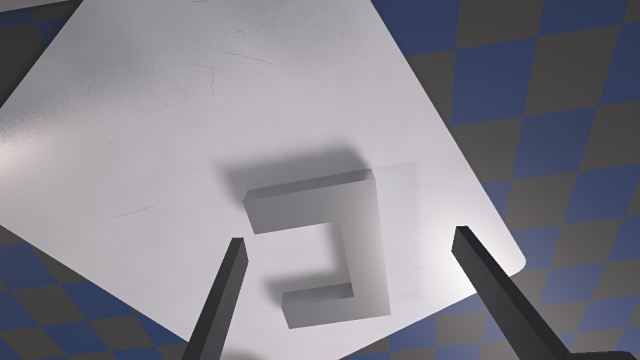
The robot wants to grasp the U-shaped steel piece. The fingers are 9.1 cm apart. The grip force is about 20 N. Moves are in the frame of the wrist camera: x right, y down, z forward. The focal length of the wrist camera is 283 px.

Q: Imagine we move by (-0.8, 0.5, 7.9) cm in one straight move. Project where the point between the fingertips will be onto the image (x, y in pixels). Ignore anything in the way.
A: (327, 224)

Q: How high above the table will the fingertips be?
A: -1.2 cm

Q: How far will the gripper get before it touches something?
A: About 5.1 cm
